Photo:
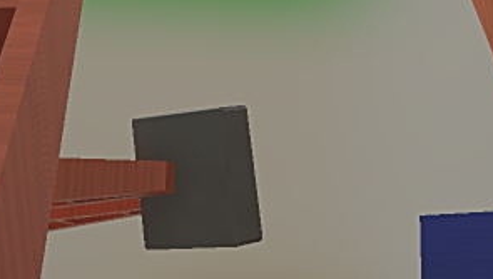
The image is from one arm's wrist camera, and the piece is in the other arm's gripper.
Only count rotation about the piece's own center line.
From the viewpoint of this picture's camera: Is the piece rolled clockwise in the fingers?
No
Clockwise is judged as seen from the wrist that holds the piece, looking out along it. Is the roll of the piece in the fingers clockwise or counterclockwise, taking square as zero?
Clockwise
